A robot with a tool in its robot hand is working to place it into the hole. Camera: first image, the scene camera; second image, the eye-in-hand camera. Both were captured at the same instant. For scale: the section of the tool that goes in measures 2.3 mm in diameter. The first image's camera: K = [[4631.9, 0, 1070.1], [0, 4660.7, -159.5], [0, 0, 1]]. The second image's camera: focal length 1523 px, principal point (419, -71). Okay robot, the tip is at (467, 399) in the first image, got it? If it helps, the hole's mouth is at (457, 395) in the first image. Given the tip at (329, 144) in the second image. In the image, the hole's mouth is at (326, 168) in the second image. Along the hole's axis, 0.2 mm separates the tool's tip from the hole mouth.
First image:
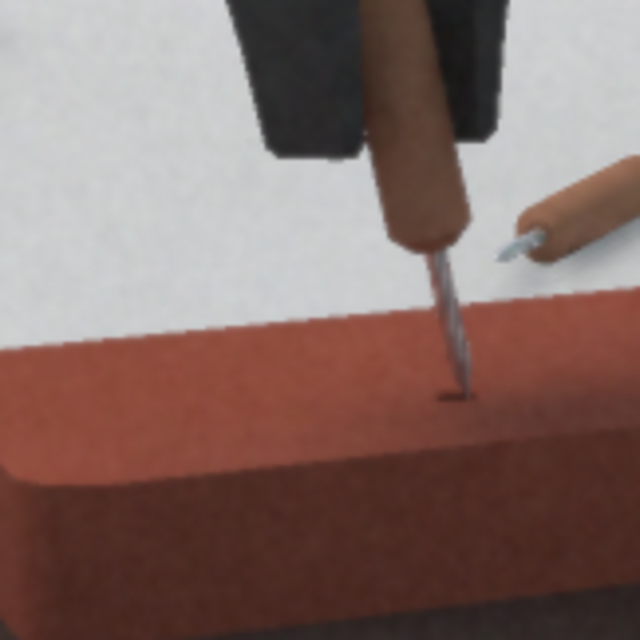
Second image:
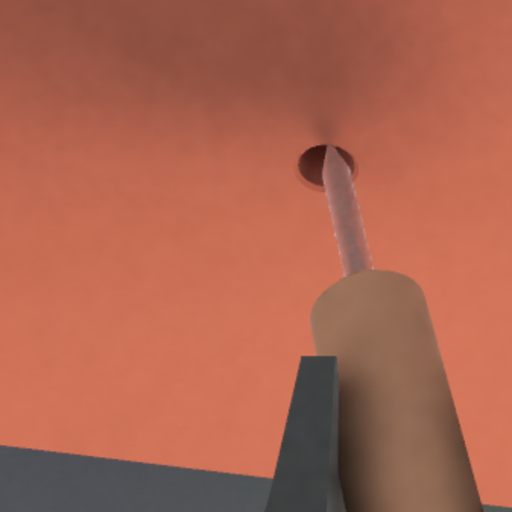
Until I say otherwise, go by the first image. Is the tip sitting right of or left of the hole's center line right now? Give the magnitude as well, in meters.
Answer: right, 0.0010 m

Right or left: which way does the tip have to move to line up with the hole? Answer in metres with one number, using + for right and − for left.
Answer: -0.0010

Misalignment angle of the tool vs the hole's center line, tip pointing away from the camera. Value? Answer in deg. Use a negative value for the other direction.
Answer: +4.6

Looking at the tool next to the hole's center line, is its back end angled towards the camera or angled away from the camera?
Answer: towards

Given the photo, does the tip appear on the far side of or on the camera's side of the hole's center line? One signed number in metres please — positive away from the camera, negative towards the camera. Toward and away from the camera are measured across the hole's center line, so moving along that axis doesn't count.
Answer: -0.0027

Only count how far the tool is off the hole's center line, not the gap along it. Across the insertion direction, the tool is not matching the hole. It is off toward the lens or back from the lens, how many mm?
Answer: Toward the lens, 2.7 mm.

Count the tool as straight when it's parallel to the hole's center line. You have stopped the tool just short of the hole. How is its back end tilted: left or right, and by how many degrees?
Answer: Left, 10.7°

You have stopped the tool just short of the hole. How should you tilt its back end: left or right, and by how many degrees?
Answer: Right, 10.7°

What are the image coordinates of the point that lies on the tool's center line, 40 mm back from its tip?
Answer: (382, 13)

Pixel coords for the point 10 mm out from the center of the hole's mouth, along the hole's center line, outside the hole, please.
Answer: (455, 296)

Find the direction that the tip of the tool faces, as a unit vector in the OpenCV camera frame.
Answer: [0.18, 0.96, 0.21]

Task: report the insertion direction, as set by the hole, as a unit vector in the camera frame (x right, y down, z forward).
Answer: [0.01, 0.99, 0.11]

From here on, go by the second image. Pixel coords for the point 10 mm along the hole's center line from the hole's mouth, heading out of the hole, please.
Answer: (319, 257)

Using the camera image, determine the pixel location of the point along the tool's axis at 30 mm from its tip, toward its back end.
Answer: (400, 450)

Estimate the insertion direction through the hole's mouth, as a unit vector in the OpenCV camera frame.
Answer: [0.00, -0.56, 0.83]

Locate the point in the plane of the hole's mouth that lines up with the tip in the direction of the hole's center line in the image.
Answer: (329, 142)

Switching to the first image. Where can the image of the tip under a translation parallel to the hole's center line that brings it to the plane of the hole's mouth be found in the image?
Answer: (467, 401)

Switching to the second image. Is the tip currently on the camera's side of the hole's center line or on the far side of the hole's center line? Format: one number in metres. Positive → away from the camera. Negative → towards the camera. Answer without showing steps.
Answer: -0.0029

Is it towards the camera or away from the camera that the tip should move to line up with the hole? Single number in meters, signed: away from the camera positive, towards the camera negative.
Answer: +0.0029
